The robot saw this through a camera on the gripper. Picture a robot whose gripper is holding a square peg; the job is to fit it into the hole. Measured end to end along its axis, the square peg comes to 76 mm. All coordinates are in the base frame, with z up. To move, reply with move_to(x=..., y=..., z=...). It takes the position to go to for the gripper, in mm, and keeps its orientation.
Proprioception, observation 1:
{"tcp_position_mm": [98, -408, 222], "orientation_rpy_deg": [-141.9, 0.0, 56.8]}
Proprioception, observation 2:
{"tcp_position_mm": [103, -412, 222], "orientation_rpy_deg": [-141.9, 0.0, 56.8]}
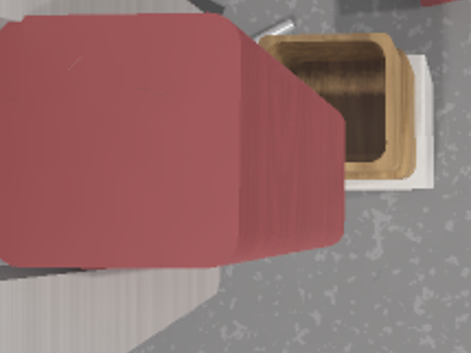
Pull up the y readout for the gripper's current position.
-412 mm
